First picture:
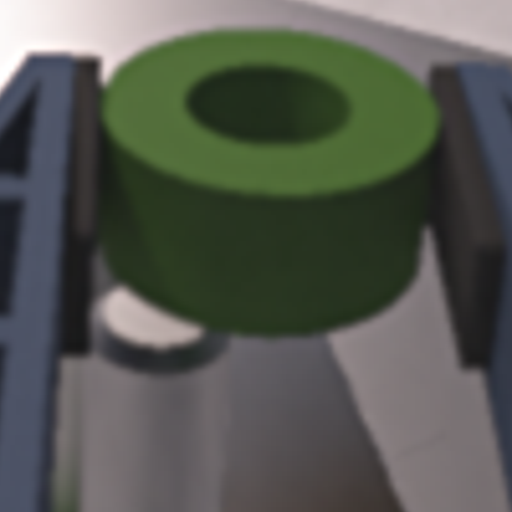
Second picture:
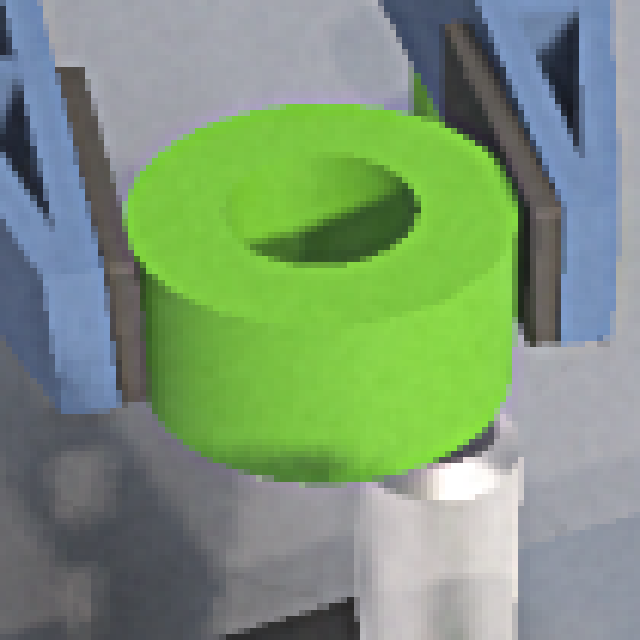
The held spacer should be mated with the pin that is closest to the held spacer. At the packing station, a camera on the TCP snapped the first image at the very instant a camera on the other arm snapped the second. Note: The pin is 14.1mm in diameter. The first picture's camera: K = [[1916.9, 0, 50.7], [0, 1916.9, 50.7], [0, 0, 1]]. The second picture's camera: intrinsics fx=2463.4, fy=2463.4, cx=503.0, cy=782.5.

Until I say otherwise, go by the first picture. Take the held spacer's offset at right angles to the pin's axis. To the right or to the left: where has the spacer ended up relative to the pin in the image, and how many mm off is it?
To the right, 9.0 mm

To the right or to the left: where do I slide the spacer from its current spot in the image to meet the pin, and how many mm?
To the left, 9.0 mm
